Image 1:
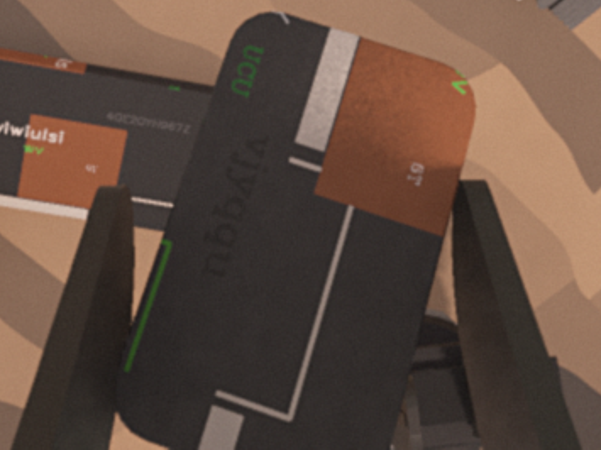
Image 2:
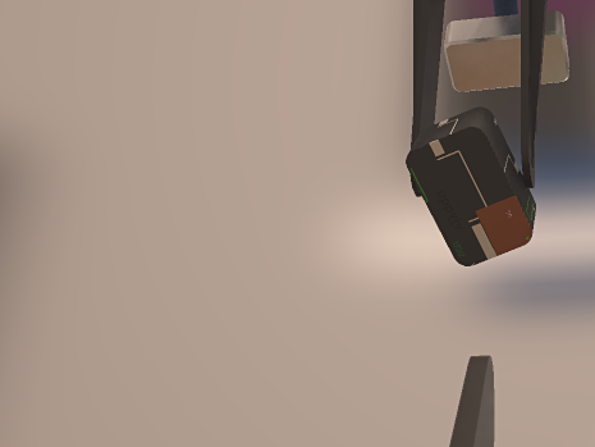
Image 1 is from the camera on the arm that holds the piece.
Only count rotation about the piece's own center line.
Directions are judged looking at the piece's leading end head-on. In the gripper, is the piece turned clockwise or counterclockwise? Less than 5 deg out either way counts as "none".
Counterclockwise
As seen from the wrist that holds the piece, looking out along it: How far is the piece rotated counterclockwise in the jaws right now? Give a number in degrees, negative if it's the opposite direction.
-19
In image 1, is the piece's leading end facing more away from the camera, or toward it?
Away
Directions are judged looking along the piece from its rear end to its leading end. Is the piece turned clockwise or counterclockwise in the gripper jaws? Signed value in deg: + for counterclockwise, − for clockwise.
-19
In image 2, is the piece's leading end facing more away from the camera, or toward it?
Toward
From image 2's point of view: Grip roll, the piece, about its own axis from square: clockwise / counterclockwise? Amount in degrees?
Counterclockwise, 19 deg
